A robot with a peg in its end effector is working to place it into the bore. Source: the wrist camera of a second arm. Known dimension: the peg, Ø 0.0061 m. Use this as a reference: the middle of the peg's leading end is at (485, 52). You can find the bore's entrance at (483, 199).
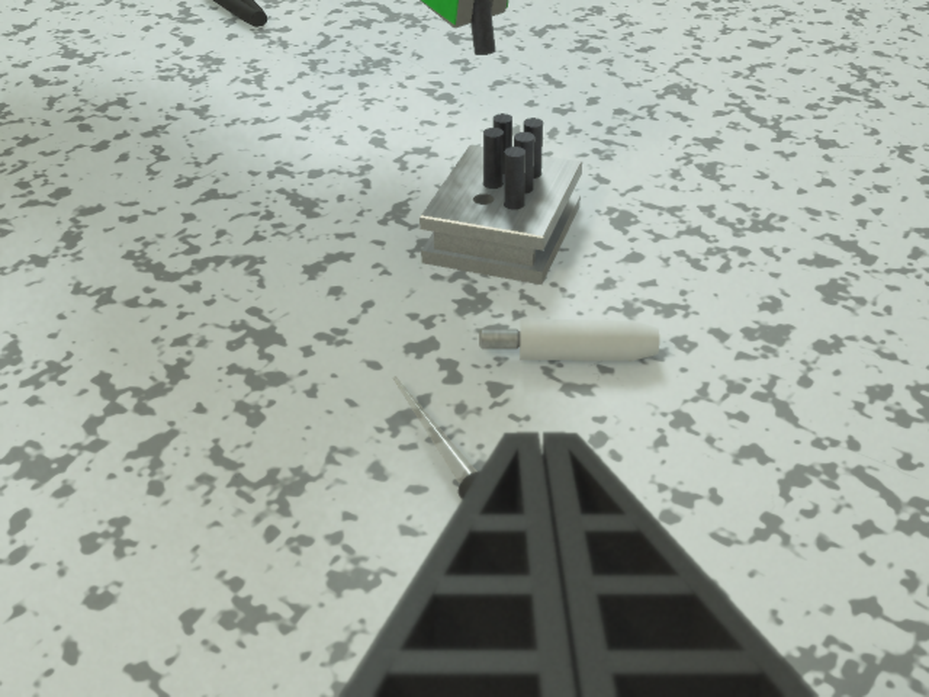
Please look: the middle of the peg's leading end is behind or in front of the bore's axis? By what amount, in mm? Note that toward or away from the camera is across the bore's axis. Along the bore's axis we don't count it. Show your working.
Lower end at (485, 52), bore at (483, 199)
Gap along the axis ≈ 44.3 mm
Pushed straight in, it lands at (485, 190)
Its miss has a component of 8.3 px away from the viewer
Scale that way ≈ 1.7 px/mm
Offset = 8.3 / 1.7 = 4.9 mm
Final answer: 4.9 mm behind

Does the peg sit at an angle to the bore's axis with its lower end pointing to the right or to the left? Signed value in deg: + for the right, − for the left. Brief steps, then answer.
Lower end at (485, 52)
10 mm back along its center line: (480, 16)
If it were straight, that would be at (485, 17)
The difference has a component of 4.3 px to the left
At about 3.66 px/mm, that's 4.3 / 3.66 = 1.2 mm
Its top leans asin(1.2 / 10) = 7° that way, so its lower end points to the right
Final answer: 7

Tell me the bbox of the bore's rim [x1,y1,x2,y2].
[472, 193, 494, 204]

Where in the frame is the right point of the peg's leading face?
(495, 51)

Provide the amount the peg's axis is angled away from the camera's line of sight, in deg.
76

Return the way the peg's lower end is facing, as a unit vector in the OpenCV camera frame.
[0.13, 0.87, 0.47]
